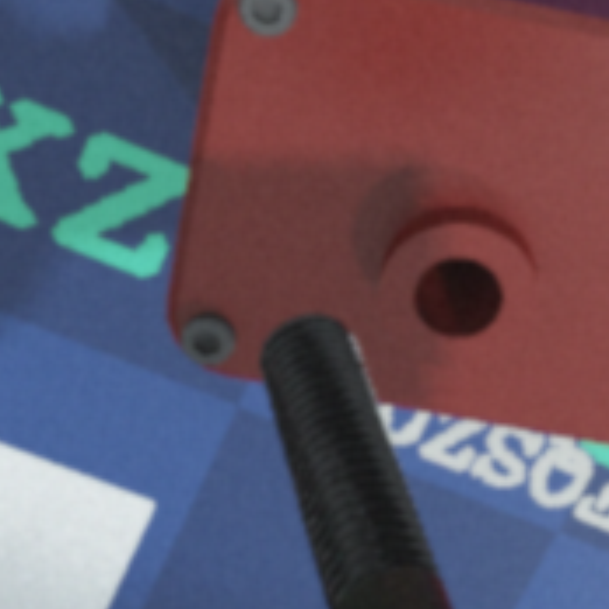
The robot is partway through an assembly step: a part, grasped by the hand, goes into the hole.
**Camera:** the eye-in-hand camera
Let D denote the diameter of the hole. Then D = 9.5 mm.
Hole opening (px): x=458, y=298
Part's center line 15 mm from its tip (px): x=346, y=473
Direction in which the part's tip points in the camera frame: [-0.32, -0.44, 0.84]
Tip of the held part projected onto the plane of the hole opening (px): x=340, y=200
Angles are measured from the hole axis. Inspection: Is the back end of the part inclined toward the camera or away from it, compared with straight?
The back end is inclined 7.7° away from the camera.
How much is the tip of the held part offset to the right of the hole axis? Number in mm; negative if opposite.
-13.4
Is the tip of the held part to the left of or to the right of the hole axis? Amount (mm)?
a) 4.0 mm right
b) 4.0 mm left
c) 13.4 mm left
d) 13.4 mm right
c
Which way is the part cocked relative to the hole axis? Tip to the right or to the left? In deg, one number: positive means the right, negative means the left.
-18.2
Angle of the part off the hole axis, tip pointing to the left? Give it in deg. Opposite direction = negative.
18.2
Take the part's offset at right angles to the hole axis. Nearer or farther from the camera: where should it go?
farther
